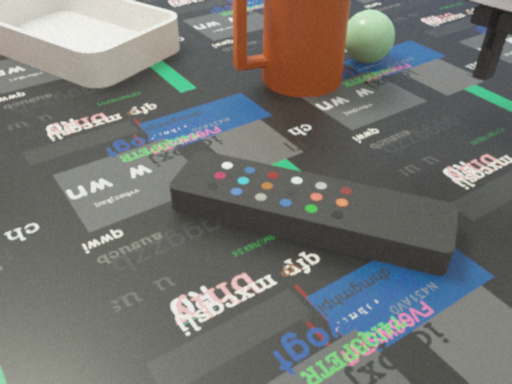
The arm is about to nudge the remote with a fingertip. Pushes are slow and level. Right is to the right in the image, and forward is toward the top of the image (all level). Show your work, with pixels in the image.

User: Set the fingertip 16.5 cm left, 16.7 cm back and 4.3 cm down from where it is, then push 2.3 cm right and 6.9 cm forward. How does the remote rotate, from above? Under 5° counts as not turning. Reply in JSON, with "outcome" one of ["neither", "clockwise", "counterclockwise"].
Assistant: Center of mass: (309, 207)
Path: (259, 287) to (295, 206)
Looking along the push, its line passes 0.9 cm left of the center of mass.
Pushing on the left turns it clockwise.
Answer: {"outcome": "clockwise"}
